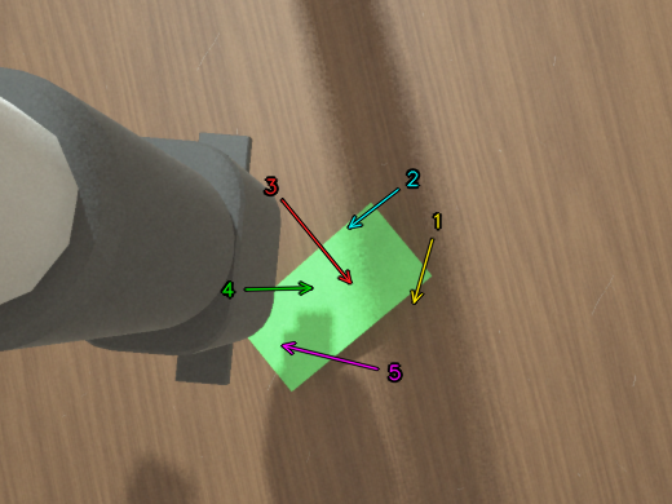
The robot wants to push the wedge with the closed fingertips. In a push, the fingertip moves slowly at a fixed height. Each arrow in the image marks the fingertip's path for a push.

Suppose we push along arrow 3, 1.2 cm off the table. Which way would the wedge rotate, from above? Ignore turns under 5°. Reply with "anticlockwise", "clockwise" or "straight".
straight
